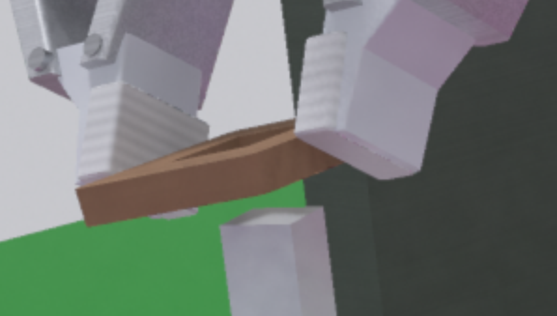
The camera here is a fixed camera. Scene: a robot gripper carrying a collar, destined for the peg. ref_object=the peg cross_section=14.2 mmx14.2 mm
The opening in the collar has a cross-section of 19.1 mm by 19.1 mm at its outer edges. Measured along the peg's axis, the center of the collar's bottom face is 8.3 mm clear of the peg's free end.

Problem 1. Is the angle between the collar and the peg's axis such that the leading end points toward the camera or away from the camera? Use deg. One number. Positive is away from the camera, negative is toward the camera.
-5

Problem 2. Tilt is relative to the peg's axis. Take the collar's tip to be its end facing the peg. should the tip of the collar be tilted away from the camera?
yes

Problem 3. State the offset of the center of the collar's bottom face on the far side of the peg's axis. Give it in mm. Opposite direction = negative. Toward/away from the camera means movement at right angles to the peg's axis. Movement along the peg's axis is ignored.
-7.0

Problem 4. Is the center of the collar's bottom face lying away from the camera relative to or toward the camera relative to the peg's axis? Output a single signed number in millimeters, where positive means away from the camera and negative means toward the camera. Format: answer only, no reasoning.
-7.0

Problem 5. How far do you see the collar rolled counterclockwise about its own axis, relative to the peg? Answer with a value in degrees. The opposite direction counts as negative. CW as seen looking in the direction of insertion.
-14

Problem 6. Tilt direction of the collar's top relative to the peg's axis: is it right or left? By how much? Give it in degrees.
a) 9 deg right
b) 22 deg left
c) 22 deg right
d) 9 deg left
d

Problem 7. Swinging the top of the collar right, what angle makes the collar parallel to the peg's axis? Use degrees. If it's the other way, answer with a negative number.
9

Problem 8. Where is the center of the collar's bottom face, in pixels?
(253, 179)

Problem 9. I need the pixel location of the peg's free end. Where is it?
(271, 216)

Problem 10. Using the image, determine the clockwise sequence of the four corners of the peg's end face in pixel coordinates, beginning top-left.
(219, 225), (253, 208), (323, 206), (290, 224)

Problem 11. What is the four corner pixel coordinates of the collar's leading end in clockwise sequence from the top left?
(81, 228), (242, 166), (421, 131), (265, 194)

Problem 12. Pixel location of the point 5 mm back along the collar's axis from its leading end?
(245, 153)

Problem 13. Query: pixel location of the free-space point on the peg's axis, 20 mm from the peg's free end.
(258, 108)

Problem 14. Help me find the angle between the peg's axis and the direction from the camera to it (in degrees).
79

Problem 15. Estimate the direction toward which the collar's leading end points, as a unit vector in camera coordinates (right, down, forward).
[0.25, 0.95, 0.19]

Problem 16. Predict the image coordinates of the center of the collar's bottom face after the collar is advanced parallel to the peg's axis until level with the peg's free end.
(259, 225)

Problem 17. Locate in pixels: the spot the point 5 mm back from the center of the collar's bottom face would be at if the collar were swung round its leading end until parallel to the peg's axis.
(249, 152)

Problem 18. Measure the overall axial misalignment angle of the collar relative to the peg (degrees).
10
